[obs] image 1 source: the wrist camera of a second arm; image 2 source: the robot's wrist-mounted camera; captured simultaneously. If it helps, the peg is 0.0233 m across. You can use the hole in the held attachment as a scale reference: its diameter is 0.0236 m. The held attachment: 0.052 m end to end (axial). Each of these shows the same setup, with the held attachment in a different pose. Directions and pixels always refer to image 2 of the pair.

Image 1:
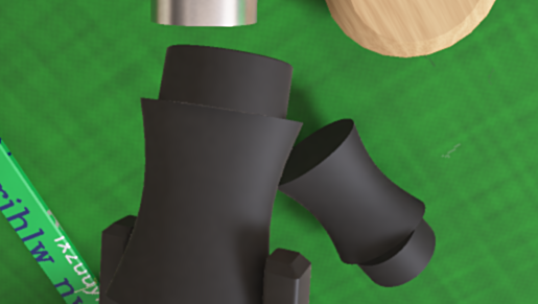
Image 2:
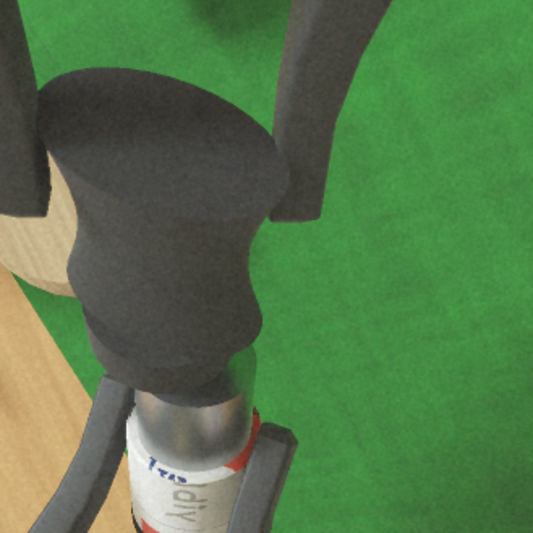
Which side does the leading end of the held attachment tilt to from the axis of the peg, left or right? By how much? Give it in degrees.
0°

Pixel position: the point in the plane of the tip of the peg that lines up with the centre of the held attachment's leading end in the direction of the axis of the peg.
[165, 353]

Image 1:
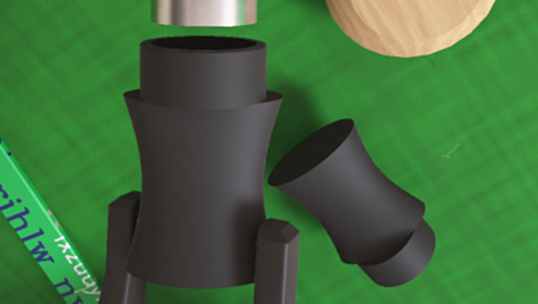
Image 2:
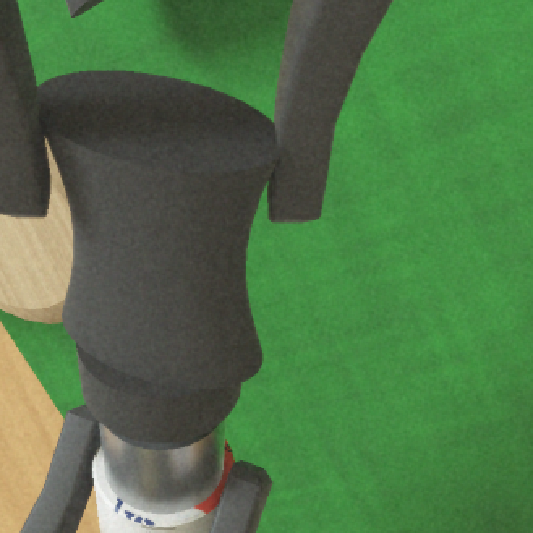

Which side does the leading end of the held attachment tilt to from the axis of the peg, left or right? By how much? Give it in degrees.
0°

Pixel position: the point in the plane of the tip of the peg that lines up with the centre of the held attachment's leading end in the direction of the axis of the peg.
[162, 398]

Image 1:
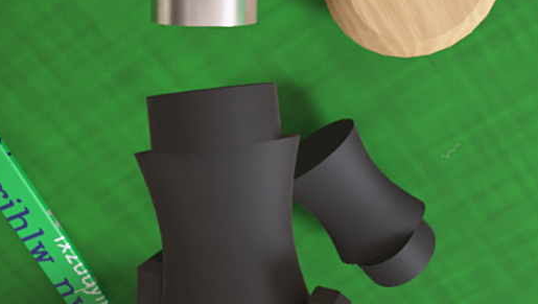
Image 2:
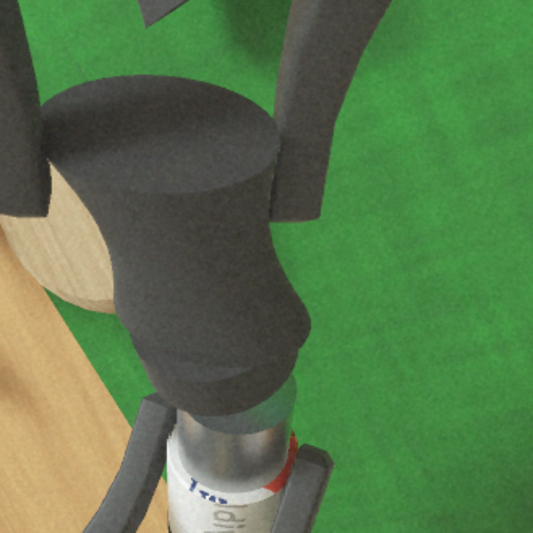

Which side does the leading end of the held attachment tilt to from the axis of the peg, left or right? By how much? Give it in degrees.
Right, 11°

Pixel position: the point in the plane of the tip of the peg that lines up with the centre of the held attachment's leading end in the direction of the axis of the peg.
[219, 399]
